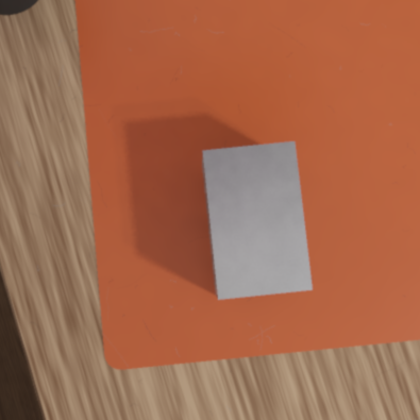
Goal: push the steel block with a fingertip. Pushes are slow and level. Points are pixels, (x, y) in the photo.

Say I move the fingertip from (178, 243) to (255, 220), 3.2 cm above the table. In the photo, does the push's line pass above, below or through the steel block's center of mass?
Through it

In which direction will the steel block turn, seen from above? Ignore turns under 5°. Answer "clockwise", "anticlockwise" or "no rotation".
no rotation
